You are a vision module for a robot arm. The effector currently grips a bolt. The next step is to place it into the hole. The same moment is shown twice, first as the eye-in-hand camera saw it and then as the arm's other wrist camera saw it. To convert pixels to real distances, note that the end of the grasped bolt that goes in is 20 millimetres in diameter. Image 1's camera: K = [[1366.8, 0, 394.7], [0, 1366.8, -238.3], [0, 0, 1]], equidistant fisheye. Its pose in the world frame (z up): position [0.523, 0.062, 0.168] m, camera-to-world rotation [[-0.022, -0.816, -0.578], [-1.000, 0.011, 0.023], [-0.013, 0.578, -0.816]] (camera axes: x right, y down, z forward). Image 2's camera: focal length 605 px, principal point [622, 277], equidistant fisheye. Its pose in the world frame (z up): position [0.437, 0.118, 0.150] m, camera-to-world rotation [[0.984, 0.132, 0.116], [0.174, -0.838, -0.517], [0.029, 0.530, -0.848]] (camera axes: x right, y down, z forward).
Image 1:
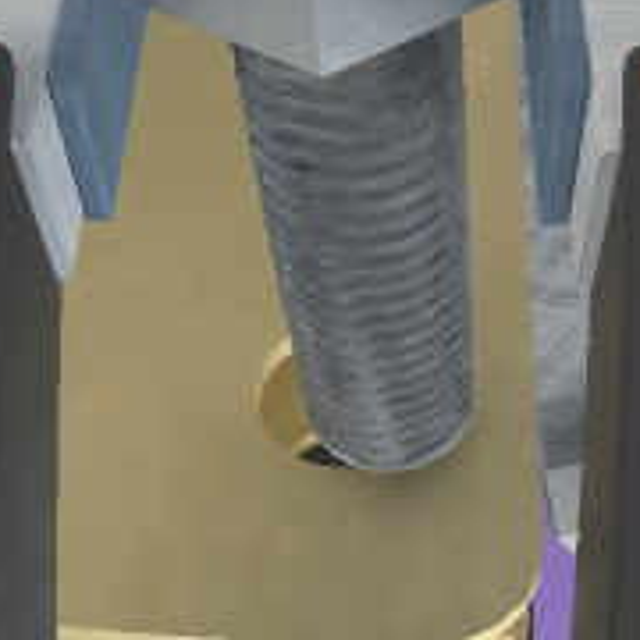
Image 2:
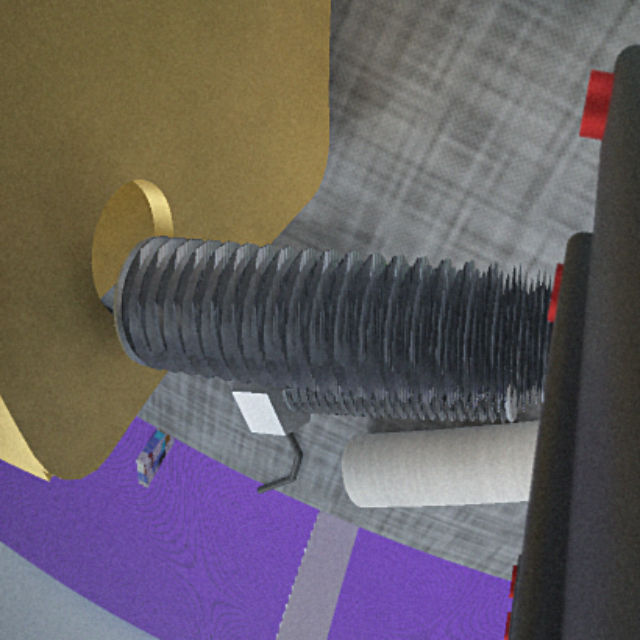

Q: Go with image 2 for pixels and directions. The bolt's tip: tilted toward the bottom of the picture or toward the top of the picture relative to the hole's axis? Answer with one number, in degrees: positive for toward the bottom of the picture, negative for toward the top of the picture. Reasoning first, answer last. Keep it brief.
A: Tip at [149, 300]
50 mm back along its center line: [464, 334]
If it were straight, that would be at [462, 355]
The difference has a component of 21.1 px toward the top of the picture
At about 7.66 px/mm, that's 21.1 / 7.66 = 2.8 mm
Its back end leans asin(2.8 / 50) = 3° that way, so its tip points toward the bottom of the picture
Answer: +3

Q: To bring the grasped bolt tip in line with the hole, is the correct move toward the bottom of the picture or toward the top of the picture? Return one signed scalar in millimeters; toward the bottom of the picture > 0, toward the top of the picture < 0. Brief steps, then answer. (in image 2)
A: Tip at [149, 300], hole at [135, 249]
Gap along the axis ≈ 3.9 mm
Pushed straight in, it lands at [130, 297]
Its miss has a component of 47.3 px toward the bottom of the picture
Scale that way ≈ 6.65 px/mm
Offset = 47.3 / 6.65 = 7.1 mm
Answer: -7.1

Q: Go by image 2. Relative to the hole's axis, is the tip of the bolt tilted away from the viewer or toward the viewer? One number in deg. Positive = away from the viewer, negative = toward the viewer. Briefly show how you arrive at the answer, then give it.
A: If it were straight, the bolt would be seen about 53° from end-on
It's seen about 53° from end-on
Its back end leans 53 - 53 = 0°
Answer: 0
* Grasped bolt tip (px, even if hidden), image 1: [390, 404]
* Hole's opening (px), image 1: [342, 391]
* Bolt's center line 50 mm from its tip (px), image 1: [357, 127]
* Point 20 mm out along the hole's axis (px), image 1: [332, 306]
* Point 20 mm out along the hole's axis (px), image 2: [239, 266]
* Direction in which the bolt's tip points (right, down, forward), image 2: [-0.99, -0.08, -0.13]
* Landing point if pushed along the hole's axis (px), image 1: [391, 419]

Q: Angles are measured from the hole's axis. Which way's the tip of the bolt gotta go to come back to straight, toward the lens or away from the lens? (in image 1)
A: Away

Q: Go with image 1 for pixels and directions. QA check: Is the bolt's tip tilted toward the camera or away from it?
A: The tip is tilted 3° toward the camera.
